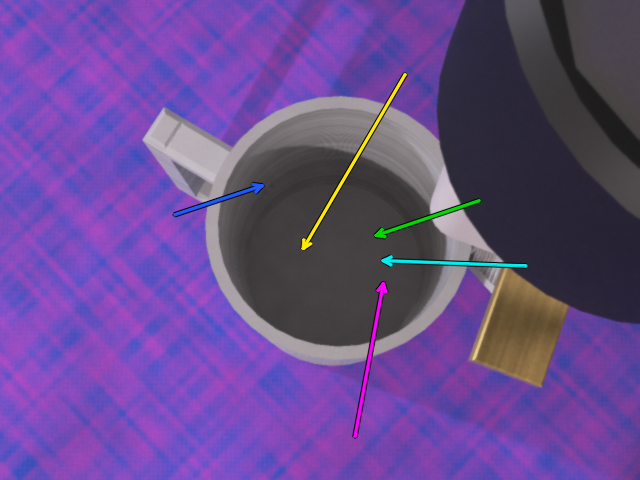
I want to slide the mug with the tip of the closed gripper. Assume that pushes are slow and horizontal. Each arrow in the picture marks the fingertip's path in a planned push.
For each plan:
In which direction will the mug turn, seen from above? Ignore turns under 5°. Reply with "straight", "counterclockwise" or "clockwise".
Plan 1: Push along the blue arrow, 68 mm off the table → clockwise
